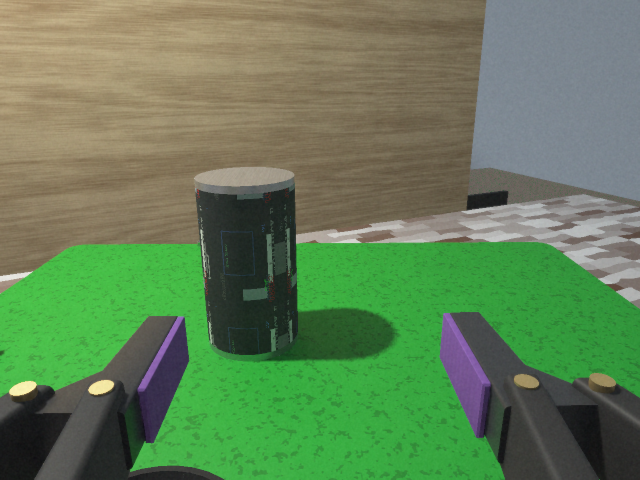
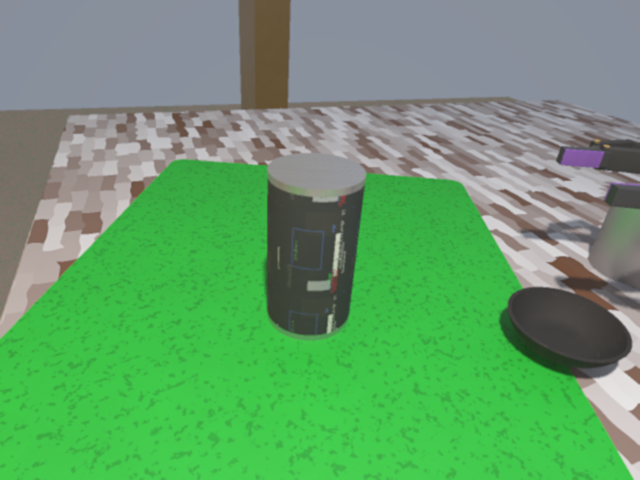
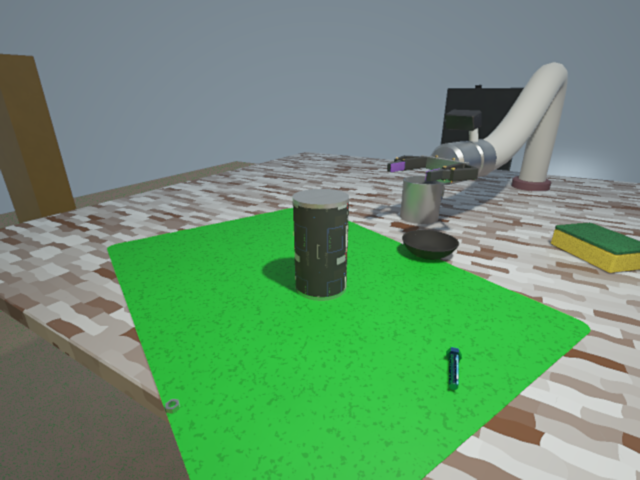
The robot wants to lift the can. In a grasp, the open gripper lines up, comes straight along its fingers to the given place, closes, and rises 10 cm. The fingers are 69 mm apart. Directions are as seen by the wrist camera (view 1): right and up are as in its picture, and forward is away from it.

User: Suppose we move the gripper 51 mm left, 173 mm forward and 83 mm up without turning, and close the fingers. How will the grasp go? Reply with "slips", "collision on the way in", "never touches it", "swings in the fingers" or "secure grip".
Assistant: never touches it

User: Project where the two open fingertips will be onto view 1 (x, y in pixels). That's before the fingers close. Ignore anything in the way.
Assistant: (183, 150) and (292, 149)

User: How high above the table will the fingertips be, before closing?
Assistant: 140 mm

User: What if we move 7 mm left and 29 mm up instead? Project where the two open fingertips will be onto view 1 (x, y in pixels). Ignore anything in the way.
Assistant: (162, 232) and (416, 229)

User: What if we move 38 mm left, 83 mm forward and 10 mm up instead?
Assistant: (153, 277) and (308, 275)
